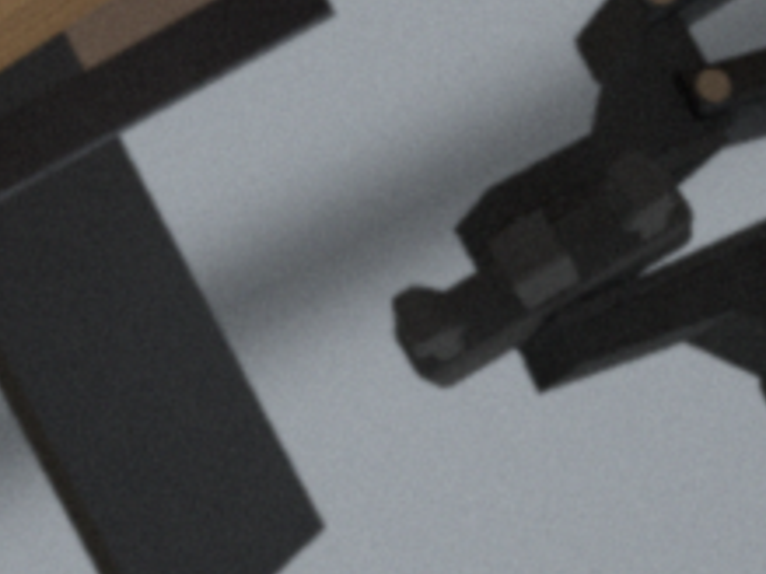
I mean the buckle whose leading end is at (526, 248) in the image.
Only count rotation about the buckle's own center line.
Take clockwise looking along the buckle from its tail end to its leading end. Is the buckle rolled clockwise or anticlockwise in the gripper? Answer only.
clockwise
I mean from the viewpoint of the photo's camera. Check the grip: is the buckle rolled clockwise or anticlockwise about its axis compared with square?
anticlockwise
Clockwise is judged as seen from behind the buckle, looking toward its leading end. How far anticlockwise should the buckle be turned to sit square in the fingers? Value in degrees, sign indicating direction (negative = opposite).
4.1
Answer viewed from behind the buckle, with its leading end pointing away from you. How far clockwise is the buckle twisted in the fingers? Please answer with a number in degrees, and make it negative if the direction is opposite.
4.1
